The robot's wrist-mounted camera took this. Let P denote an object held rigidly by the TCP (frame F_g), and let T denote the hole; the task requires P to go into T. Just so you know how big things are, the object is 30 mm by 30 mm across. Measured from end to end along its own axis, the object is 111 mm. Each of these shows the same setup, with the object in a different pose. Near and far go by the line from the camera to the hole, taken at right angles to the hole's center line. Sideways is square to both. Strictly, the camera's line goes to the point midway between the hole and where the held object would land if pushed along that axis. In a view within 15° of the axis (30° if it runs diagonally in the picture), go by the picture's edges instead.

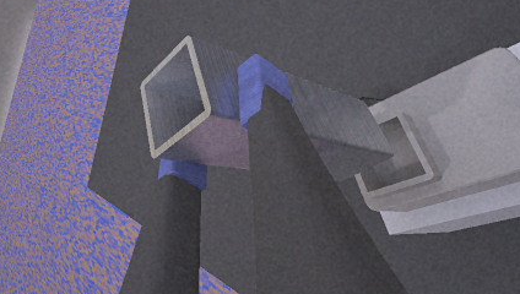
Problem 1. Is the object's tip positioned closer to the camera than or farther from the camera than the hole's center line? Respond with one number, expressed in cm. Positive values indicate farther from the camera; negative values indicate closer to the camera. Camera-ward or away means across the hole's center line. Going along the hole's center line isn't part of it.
0.23
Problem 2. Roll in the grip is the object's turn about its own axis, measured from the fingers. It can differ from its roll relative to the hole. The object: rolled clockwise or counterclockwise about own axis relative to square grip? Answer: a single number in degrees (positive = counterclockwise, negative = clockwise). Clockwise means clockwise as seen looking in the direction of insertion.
0.0
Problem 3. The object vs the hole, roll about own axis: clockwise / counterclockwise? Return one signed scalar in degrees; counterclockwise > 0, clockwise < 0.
4.9
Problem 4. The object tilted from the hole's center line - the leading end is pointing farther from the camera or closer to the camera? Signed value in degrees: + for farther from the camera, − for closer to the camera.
0.0
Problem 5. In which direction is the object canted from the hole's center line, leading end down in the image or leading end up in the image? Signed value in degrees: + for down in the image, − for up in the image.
0.0
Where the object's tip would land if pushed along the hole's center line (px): (379,147)
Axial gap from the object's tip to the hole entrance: 2.87 cm

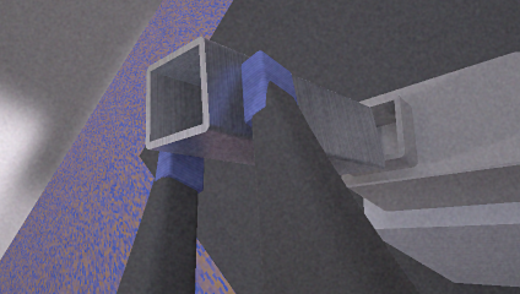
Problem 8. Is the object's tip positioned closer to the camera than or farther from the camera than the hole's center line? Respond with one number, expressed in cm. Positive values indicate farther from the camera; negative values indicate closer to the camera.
-1.17
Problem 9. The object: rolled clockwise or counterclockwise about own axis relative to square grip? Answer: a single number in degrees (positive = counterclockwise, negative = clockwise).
-15.3
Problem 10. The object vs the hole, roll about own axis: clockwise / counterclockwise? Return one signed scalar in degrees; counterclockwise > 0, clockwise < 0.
1.1
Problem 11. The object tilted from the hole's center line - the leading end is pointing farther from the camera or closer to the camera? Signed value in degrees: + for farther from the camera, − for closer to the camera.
19.2
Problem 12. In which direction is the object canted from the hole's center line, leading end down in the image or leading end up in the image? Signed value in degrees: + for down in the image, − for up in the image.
-9.2
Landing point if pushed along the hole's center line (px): (370,158)
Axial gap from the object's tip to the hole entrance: 1.83 cm

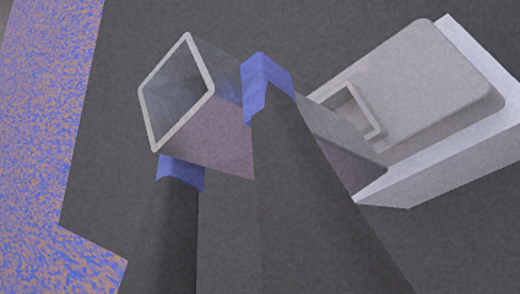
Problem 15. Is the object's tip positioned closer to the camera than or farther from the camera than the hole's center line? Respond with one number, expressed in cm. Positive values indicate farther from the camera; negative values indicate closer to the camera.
-2.45
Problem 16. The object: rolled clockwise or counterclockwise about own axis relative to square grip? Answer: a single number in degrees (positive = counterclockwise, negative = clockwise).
11.3
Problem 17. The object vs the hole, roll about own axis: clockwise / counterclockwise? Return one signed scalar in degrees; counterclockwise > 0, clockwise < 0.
7.9
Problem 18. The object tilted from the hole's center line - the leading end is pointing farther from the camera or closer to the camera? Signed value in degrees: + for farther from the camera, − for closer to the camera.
-3.0
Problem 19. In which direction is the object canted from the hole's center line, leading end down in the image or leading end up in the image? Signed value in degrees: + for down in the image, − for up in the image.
4.5
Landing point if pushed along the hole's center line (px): (369,168)
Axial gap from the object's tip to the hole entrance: 2.87 cm

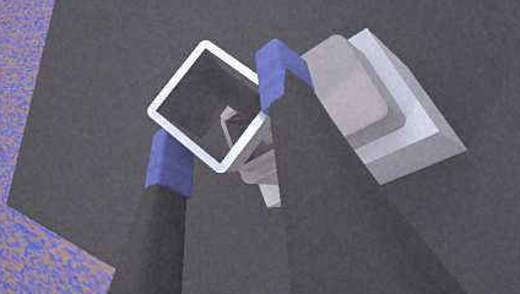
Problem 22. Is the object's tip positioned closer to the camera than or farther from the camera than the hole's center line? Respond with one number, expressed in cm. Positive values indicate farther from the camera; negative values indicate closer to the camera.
0.54
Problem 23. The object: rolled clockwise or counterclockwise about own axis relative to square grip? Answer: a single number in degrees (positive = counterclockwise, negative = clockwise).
22.3
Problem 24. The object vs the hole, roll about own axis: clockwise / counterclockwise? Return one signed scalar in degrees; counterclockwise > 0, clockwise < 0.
28.8
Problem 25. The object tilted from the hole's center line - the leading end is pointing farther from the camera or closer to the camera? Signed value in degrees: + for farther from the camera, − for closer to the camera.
32.3
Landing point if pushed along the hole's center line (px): (242,137)
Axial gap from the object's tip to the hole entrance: 1.09 cm

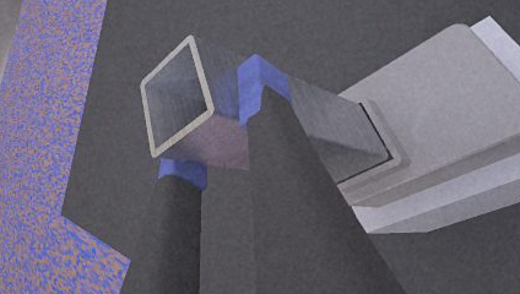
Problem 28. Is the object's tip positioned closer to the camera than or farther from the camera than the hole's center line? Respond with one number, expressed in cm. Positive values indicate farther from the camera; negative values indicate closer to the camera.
0.00
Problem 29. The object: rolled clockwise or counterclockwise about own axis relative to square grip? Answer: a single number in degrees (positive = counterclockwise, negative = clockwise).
0.0
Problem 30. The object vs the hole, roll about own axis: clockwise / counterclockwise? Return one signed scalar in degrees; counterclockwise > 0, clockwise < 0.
0.0
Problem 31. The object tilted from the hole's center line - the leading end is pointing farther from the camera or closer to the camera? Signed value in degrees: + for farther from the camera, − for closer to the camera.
0.0
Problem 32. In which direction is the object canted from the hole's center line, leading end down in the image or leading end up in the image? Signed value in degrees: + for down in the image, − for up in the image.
0.0
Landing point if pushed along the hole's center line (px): (348,143)
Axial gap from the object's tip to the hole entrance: 0.25 cm

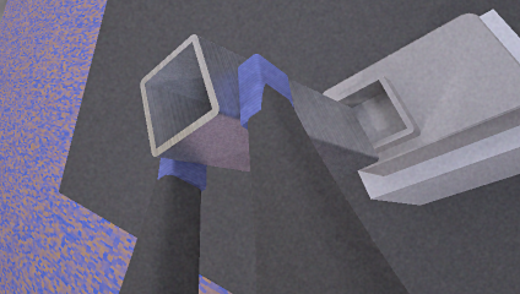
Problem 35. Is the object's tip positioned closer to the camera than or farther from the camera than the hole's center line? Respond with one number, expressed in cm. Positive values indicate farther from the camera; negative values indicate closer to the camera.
-0.52
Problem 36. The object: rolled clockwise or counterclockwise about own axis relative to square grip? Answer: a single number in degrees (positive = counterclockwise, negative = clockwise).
0.0
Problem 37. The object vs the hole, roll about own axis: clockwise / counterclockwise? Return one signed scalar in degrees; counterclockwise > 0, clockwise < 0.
2.1
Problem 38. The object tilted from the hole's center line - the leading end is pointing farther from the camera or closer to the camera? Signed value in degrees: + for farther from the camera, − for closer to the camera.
0.0
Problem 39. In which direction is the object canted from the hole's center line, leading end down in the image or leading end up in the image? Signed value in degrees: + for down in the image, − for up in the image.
0.0
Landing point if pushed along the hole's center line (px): (361,152)
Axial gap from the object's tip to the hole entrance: 2.93 cm

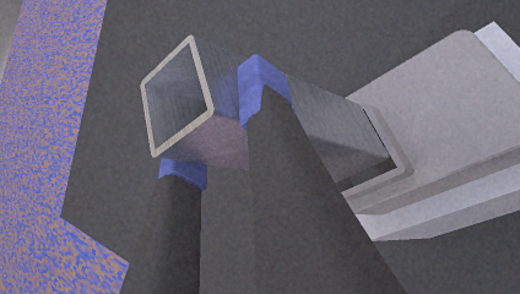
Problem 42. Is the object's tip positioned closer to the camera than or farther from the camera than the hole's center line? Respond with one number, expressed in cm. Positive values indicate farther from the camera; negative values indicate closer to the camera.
0.24
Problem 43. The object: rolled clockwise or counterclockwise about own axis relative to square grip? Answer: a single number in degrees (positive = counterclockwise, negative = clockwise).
-0.2
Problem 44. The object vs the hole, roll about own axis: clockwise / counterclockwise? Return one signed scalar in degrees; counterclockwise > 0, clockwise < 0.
-0.2
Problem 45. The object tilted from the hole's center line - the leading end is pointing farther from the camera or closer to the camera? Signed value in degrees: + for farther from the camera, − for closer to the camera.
0.0
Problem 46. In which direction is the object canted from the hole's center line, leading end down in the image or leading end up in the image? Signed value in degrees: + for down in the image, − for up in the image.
0.0
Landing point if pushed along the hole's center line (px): (348,143)
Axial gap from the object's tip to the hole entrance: 0.17 cm

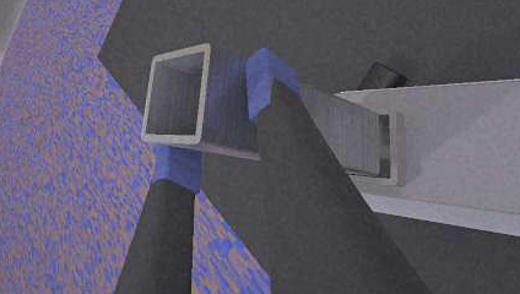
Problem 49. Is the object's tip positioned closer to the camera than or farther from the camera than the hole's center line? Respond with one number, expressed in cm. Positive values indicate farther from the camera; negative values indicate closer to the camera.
0.01
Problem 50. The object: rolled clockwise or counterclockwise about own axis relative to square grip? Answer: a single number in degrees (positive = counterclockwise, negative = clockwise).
-28.5
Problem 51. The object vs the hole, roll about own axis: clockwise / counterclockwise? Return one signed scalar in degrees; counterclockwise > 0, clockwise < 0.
0.0
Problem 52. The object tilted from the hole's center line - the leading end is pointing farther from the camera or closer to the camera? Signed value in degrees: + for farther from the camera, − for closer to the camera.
0.0
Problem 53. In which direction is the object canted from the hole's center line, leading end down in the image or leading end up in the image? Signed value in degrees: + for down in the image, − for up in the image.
0.0
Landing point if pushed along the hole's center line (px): (357,145)
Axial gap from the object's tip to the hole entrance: 1.08 cm
